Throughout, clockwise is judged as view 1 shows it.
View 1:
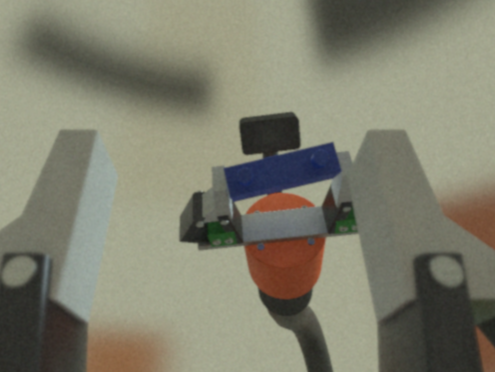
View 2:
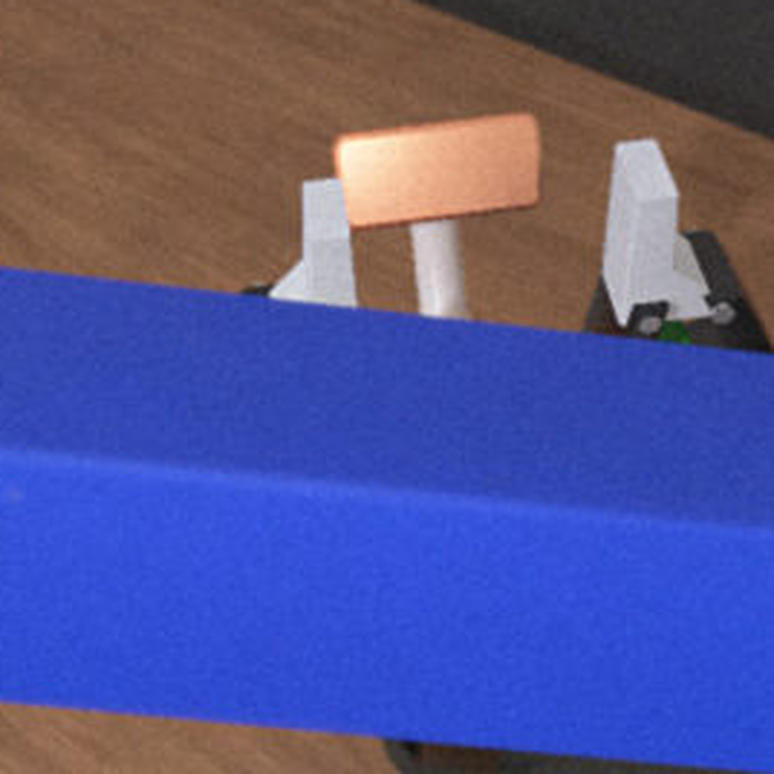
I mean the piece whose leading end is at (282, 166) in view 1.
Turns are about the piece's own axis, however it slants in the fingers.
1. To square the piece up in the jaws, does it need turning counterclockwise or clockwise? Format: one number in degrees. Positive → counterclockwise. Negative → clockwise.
-7
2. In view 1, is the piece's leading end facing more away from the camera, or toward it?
toward
